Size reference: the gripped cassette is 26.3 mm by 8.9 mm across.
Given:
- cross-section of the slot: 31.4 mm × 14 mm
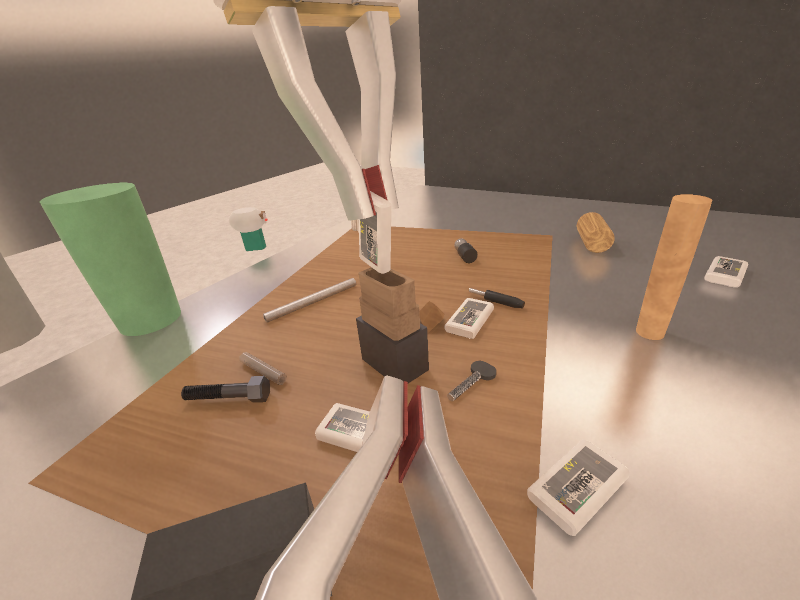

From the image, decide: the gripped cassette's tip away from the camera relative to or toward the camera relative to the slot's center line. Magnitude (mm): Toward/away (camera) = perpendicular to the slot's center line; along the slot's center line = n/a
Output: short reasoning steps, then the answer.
Lower end at [374, 264], slot at [385, 276]
Gap along the axis ≈ 4.5 mm
Pushed straight in, it lands at [375, 270]
Its miss has a component of 6.7 px away from the camera
Scale that way ≈ 0.67 px/mm
Offset = 6.7 / 0.67 = 10.0 mm
=> Away, 10.0 mm
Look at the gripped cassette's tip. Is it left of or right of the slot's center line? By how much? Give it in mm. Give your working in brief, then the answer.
Lower end at [374, 264], slot at [385, 276]
Gap along the axis ≈ 4.5 mm
Pushed straight in, it lands at [375, 270]
Its miss has a component of 9.4 px left
Scale that way ≈ 1.52 px/mm
Offset = 9.4 / 1.52 = 6.2 mm
=> Left, 6.2 mm
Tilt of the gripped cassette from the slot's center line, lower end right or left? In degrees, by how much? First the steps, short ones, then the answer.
Lower end at [374, 264]
30 mm back along its center line: [374, 223]
If it were straight, that would be at [369, 220]
The difference has a component of 4.4 px right
At about 1.62 px/mm, that's 4.4 / 1.62 = 2.7 mm
Its tail end leans asin(2.7 / 30) = 5° that way, so its lower end points left
=> Left, 5°
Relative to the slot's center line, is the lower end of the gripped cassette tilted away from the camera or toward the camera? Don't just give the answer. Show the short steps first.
If it were straight, the gripped cassette would be seen about 65° from end-on
It's seen about 56° from end-on
Its tail end leans 65 - 56 = 9° toward the camera, so its lower end points away from the camera
=> Away
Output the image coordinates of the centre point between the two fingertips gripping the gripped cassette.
[373, 214]
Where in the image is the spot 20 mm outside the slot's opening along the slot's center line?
[382, 247]
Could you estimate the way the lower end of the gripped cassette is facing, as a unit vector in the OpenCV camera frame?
[-0.04, 0.77, 0.63]
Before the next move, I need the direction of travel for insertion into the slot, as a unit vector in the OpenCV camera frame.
[0.07, 0.86, 0.51]
